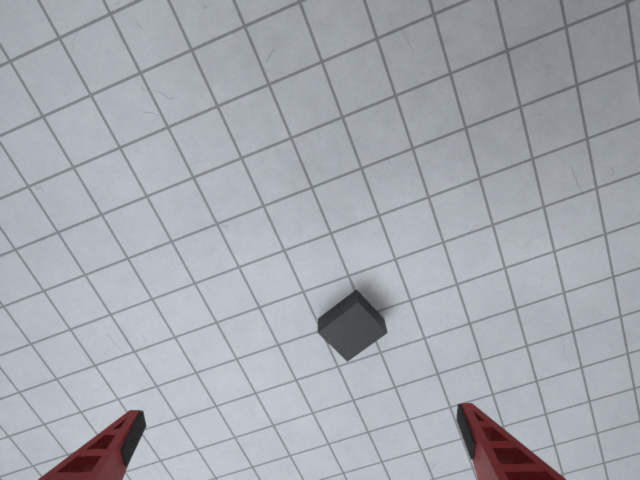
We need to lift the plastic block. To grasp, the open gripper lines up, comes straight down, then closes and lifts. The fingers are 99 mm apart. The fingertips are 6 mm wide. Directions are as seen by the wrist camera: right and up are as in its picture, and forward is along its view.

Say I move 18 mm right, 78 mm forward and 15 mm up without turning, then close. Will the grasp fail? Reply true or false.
false

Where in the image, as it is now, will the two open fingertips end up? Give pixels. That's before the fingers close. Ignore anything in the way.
(241, 326) and (446, 321)

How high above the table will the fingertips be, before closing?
5 mm

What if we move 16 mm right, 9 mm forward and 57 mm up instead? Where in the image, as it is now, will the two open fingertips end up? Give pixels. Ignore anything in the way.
(202, 239) and (496, 231)

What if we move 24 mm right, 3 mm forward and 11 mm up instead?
(221, 381) and (527, 375)

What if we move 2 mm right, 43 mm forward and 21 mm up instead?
(188, 328) and (430, 322)

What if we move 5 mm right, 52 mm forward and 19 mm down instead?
(202, 415) and (433, 410)

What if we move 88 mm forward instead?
(209, 352) and (406, 347)

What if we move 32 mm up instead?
(145, 318) and (456, 310)

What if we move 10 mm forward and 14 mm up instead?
(156, 364) and (447, 358)
